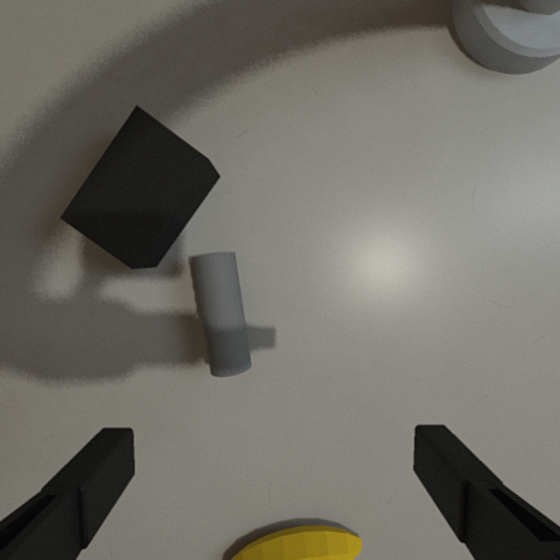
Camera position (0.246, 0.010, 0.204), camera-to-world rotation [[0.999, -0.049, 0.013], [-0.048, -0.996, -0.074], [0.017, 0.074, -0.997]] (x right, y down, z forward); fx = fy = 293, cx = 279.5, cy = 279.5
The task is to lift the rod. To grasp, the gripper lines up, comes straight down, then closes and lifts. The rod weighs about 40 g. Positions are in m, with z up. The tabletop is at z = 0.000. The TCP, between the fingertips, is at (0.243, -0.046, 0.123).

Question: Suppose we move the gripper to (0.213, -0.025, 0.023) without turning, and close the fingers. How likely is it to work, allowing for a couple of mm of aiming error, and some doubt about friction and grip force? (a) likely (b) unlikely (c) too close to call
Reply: b
